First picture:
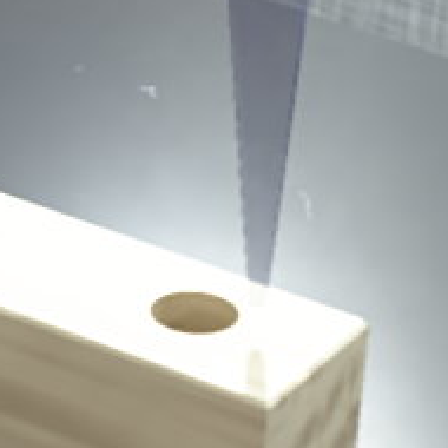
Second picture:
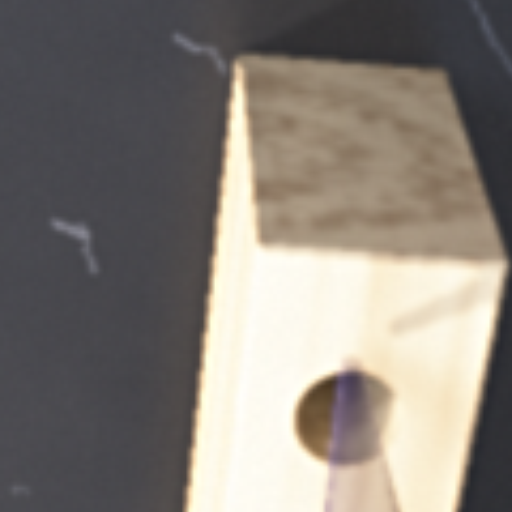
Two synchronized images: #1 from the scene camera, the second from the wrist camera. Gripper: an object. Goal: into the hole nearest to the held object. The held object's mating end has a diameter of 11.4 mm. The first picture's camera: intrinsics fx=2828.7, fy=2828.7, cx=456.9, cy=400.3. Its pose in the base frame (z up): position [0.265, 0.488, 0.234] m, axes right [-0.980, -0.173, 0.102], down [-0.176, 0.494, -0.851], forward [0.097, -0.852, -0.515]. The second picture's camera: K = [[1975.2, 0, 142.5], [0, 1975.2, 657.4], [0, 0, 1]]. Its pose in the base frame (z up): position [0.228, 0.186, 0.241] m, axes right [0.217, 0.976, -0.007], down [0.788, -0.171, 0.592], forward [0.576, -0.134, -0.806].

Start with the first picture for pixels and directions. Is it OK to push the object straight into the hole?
Not yet. Tilt the object's rear end 3.4 deg towards the camera, pivoting on its tip. Shift the object 7.7 mm left and 3.2 mm away from the camera. Then guide it straight in.
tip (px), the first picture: [256, 305]
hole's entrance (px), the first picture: [194, 312]
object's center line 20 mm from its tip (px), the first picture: [262, 158]
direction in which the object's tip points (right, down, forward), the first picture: [-0.07, 0.88, 0.47]
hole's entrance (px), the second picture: [347, 419]
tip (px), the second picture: [351, 364]
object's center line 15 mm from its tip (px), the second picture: [356, 444]
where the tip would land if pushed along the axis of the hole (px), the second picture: [348, 348]
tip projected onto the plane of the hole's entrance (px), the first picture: [255, 329]
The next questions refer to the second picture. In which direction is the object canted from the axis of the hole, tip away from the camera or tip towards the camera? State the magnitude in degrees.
2.6 deg towards
